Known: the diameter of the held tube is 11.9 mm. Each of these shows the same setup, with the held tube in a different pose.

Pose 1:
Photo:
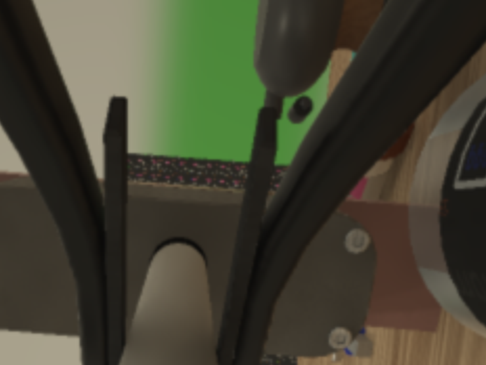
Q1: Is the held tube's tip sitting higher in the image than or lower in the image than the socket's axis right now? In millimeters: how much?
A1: 0 mm

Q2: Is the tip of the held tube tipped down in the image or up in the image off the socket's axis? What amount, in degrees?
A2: 0°

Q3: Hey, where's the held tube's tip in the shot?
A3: x=177, y=272

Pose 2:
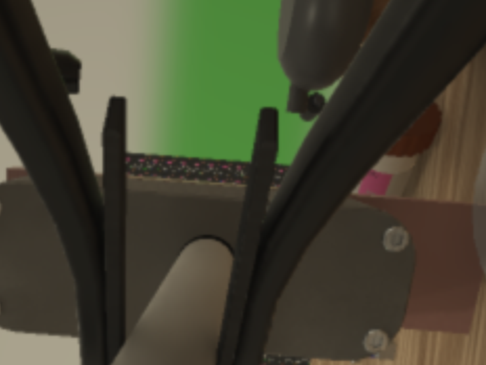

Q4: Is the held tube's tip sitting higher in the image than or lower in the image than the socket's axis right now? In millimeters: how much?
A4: 0 mm

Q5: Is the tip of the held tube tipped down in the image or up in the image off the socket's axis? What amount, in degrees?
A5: 1° up

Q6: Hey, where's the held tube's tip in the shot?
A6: x=205, y=267
